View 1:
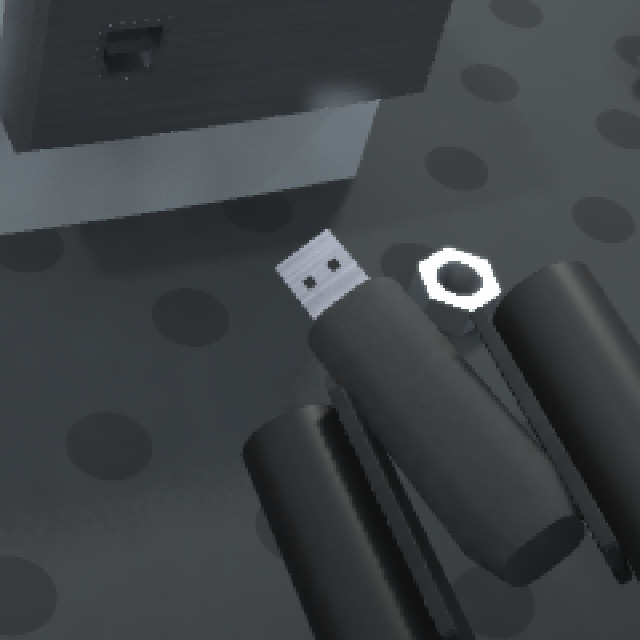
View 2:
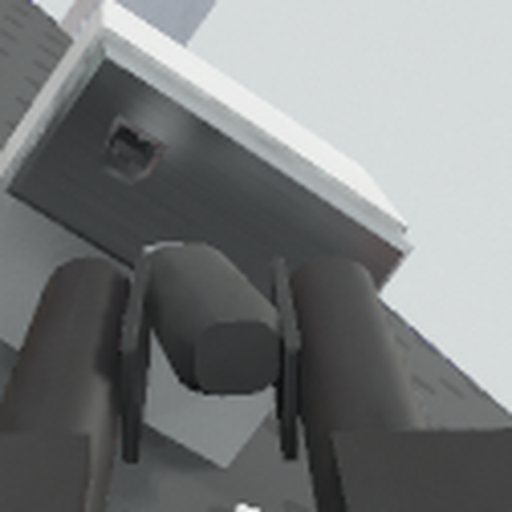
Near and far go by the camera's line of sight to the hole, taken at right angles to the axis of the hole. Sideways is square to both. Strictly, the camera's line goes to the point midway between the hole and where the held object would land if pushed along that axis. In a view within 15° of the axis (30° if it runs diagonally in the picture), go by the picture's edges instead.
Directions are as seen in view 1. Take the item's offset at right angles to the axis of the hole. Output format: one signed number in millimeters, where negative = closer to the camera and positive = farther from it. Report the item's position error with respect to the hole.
7
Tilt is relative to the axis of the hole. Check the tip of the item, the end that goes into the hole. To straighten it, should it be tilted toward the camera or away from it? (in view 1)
Toward the camera
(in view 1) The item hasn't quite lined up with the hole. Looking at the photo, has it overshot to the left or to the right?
It has overshot to the right.
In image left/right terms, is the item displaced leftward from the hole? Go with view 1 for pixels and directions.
No
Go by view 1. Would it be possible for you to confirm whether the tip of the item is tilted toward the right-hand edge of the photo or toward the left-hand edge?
It is tilted toward the left-hand edge.
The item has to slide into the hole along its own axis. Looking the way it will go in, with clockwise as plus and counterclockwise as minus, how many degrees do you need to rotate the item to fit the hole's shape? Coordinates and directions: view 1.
+34.9°
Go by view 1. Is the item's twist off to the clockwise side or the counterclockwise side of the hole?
counterclockwise
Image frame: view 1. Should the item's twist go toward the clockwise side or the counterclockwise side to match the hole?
clockwise
